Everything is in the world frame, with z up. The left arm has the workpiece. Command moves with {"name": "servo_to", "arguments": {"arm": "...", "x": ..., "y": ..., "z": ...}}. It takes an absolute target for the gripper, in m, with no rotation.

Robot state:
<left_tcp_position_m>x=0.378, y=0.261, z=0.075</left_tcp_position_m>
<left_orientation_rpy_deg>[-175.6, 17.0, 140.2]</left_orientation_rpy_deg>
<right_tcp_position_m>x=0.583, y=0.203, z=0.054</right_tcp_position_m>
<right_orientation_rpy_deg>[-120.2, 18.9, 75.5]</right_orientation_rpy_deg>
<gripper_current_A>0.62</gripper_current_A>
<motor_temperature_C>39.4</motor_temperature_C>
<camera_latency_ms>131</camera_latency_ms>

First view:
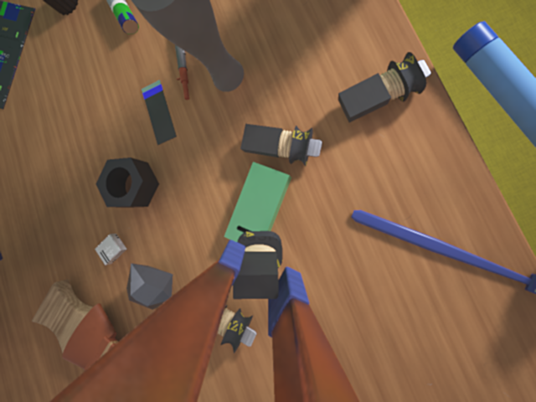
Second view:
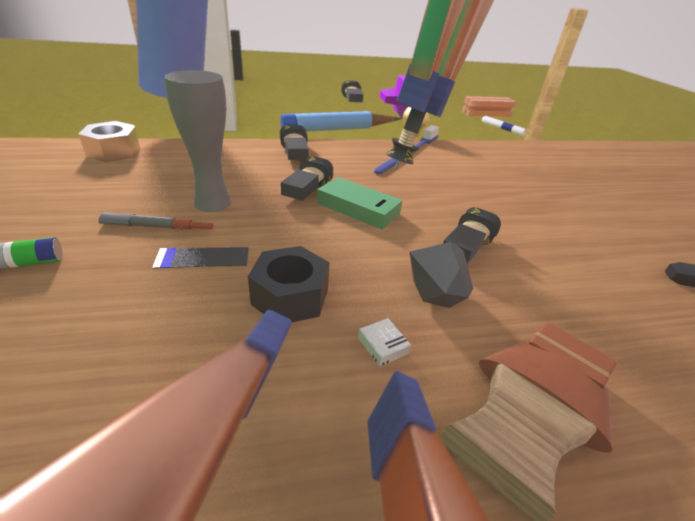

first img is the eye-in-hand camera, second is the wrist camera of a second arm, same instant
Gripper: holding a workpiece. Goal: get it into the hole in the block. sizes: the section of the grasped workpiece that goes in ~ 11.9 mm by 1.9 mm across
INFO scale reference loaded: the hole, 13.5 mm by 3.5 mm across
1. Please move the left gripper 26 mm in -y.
{"name": "servo_to", "arguments": {"arm": "left", "x": 0.378, "y": 0.235, "z": 0.075}}
